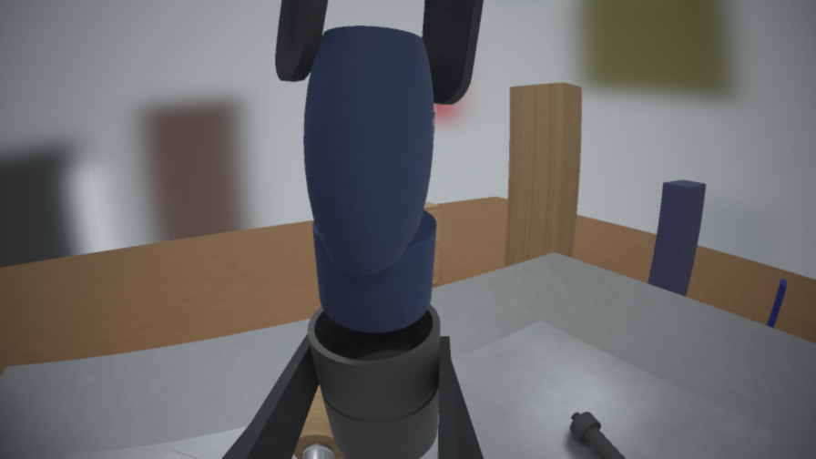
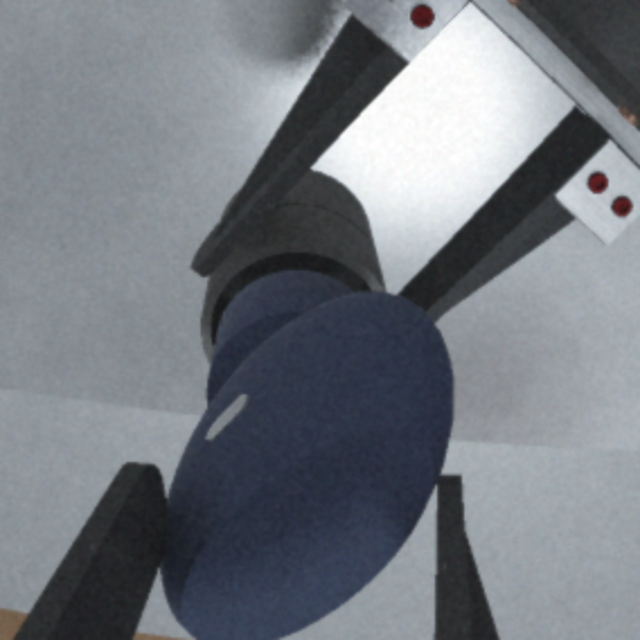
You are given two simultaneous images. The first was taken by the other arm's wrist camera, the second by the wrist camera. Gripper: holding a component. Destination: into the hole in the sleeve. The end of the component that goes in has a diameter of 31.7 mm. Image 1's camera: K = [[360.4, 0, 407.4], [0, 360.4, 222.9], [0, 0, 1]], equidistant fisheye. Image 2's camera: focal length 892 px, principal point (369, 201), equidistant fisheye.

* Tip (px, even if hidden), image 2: (296, 343)
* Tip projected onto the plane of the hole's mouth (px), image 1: (377, 325)
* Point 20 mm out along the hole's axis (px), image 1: (367, 262)
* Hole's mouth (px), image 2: (297, 332)
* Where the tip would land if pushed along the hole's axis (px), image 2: (296, 322)

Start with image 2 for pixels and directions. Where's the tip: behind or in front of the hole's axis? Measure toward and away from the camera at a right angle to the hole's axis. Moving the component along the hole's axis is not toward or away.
In front

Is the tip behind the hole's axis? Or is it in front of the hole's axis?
In front
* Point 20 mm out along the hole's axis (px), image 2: (298, 381)
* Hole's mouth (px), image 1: (373, 321)
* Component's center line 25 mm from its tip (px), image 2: (298, 399)

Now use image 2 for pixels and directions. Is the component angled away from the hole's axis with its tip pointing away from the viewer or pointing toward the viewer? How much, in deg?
6° away

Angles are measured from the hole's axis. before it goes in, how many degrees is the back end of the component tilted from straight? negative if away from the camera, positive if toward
+6°
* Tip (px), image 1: (375, 298)
